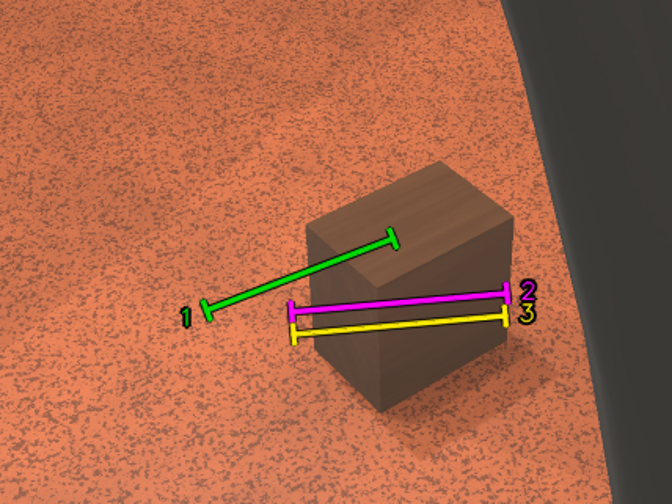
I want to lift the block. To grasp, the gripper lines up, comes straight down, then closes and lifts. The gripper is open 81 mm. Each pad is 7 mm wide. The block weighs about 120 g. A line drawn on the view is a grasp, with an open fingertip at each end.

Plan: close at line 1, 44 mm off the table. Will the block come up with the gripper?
No
